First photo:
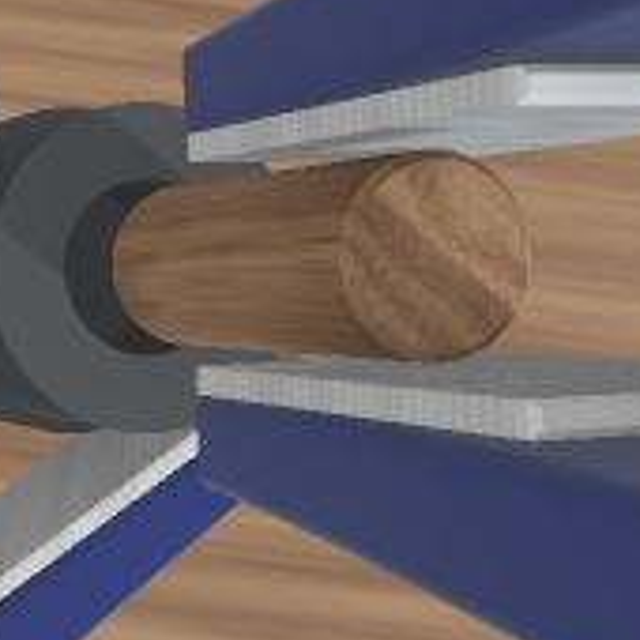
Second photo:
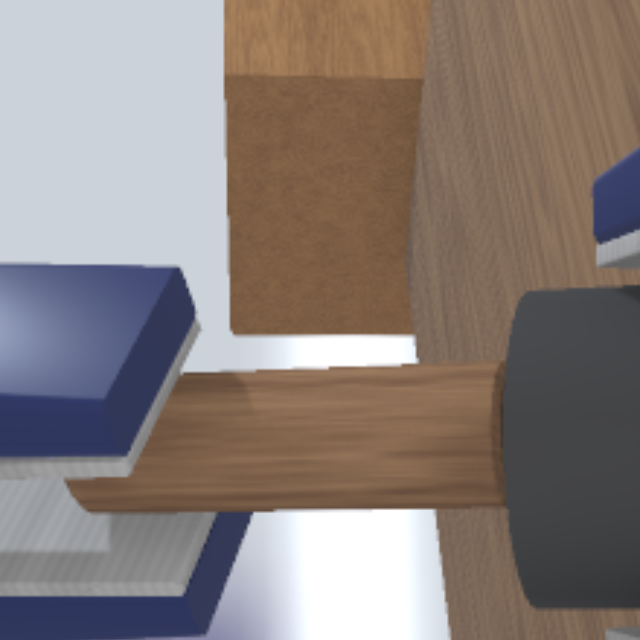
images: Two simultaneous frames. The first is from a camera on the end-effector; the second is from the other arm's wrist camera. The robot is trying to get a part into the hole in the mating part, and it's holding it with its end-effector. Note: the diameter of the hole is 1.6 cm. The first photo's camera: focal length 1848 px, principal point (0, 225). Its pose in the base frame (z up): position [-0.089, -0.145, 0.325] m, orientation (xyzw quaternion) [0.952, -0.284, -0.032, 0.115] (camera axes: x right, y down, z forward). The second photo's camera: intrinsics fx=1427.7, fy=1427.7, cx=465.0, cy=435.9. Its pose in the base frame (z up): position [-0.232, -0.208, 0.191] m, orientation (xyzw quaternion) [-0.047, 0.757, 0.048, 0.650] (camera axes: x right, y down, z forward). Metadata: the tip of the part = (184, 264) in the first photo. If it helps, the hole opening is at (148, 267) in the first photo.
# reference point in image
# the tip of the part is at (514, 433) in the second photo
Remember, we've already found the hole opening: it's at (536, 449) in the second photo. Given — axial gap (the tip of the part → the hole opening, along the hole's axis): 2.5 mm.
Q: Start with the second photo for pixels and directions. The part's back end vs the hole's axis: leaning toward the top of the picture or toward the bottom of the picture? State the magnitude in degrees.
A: 0°
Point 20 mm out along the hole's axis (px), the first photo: (238, 264)
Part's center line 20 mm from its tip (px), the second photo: (317, 439)
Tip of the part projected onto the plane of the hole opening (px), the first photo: (174, 264)
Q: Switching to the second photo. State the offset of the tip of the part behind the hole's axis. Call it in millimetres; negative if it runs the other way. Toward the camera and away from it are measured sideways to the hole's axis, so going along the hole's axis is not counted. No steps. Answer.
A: +2
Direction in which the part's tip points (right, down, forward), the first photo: [-0.28, 0.03, 0.96]
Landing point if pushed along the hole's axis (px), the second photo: (540, 433)
